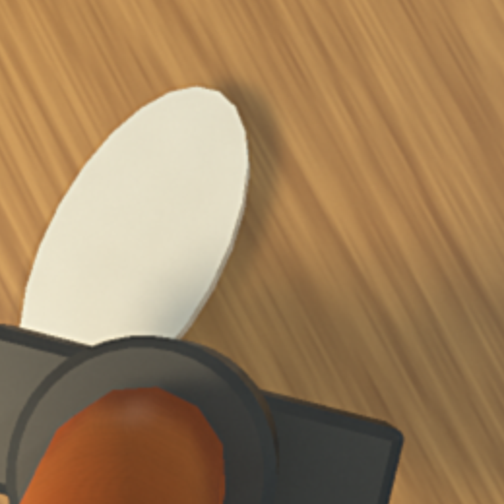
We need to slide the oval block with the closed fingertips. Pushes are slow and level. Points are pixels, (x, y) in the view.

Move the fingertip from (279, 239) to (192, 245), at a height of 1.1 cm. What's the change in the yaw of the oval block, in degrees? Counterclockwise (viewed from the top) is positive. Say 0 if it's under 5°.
0
